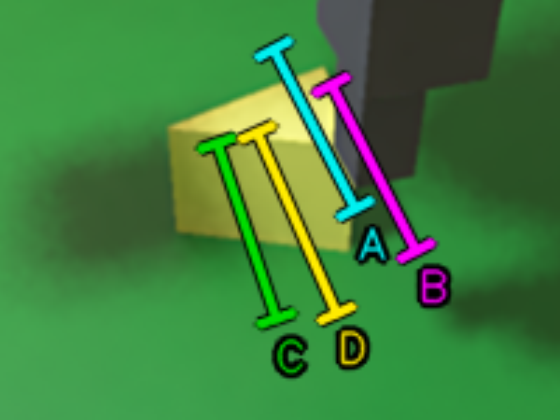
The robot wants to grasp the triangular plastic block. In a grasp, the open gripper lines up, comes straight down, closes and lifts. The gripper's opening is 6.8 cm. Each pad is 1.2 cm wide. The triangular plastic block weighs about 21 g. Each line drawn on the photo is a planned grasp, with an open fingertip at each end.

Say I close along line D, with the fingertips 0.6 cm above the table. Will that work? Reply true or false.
true
